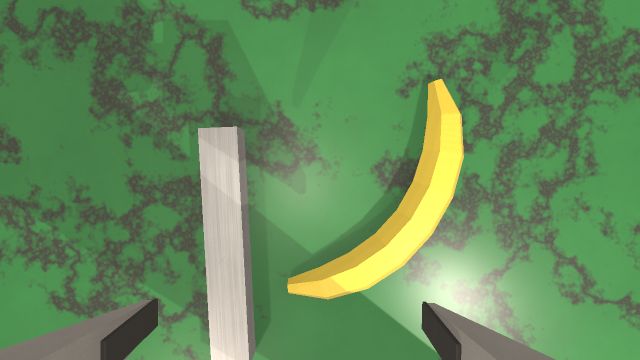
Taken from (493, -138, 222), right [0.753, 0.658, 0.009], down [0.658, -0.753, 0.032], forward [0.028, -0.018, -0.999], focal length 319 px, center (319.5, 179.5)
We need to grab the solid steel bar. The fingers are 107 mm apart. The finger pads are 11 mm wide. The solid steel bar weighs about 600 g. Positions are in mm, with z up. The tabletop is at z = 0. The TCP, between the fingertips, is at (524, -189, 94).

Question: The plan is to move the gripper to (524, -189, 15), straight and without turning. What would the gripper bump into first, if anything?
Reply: The banana
